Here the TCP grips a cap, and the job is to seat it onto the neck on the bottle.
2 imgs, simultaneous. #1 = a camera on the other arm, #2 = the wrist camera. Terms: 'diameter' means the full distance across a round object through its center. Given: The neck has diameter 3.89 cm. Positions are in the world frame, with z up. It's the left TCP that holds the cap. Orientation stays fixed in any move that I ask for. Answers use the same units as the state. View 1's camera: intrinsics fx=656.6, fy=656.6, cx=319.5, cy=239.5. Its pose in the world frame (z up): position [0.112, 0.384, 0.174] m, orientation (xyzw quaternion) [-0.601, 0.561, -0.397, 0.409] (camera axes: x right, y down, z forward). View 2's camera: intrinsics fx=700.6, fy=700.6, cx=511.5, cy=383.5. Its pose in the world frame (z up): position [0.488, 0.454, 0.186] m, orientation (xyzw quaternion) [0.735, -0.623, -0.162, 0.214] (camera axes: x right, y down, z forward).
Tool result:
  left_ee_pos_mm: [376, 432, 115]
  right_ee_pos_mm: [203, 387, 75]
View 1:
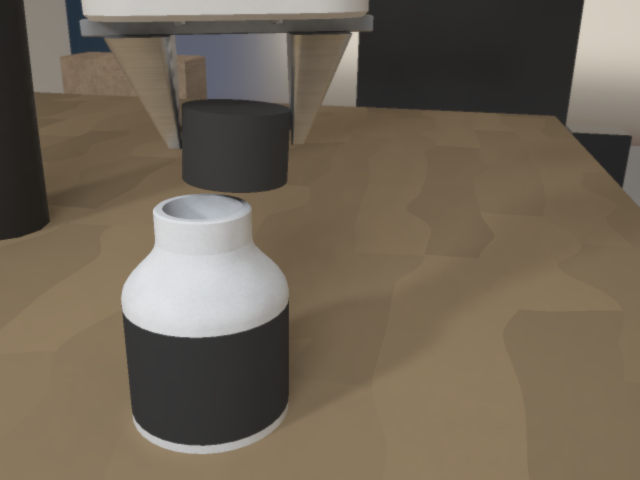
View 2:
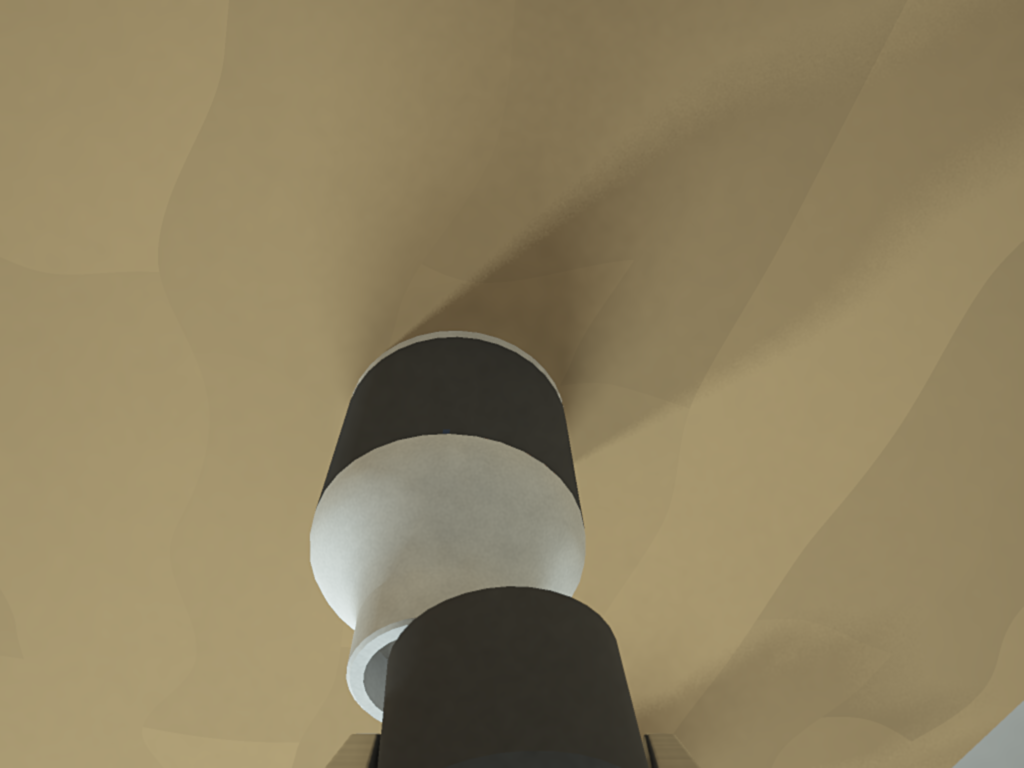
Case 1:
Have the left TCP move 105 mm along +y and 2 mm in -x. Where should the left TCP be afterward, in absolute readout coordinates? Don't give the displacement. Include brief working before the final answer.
Now at [376, 432, 115]
Move by [-2, 105, 0]
x: 376 - 2 = 374
y: 432 + 105 = 537
z: 115 + 0 = 115
Answer: [374, 537, 115]
